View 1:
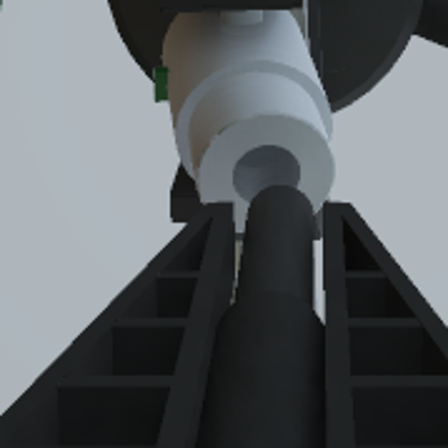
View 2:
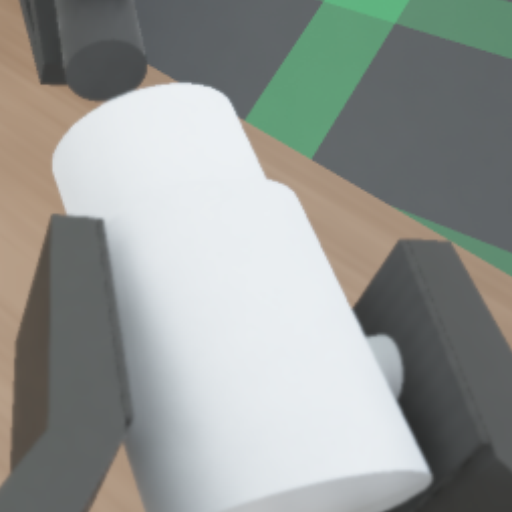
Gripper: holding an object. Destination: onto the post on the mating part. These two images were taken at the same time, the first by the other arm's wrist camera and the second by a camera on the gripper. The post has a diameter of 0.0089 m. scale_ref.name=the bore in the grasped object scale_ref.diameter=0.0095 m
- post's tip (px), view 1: (280, 217)
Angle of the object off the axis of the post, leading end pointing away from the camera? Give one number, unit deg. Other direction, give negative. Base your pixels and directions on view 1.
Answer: 12
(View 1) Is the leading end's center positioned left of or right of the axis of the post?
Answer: left
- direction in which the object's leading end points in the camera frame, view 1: [0.17, 0.41, -0.89]
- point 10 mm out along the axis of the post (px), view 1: (282, 194)
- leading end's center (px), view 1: (266, 175)
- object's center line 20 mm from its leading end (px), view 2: (207, 309)
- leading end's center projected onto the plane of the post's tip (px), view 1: (264, 194)
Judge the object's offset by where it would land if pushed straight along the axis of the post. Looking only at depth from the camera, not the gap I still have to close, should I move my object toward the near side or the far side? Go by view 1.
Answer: Toward the far side.
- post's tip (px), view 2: (106, 71)
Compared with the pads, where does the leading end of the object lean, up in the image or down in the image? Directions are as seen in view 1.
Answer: down
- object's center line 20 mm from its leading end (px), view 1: (248, 109)
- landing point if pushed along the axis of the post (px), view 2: (130, 87)
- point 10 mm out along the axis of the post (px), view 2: (117, 134)
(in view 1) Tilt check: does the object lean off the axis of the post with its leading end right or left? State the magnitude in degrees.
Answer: 11° right
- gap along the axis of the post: 8.5 mm
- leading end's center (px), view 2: (140, 140)
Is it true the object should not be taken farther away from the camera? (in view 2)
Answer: Yes
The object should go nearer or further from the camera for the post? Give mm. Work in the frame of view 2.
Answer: Nearer, 3.0 mm.
